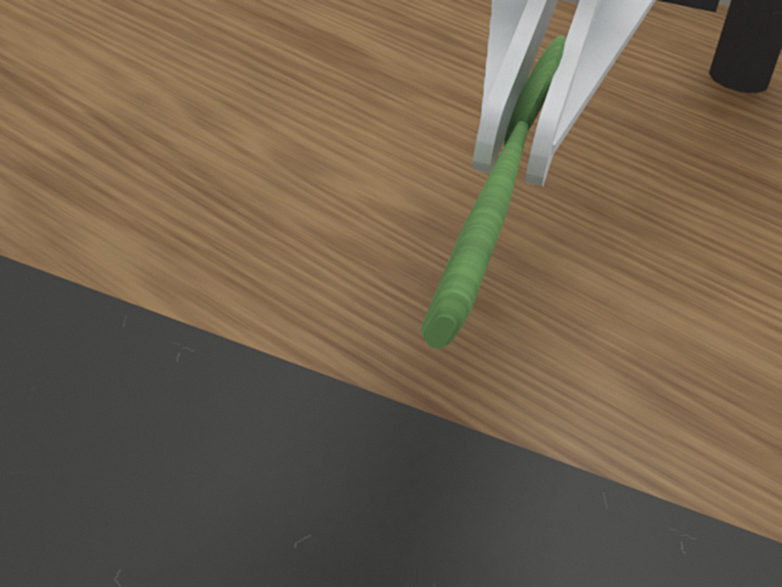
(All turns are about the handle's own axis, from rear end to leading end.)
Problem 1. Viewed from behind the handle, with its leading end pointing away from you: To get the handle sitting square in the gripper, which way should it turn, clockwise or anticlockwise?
clockwise
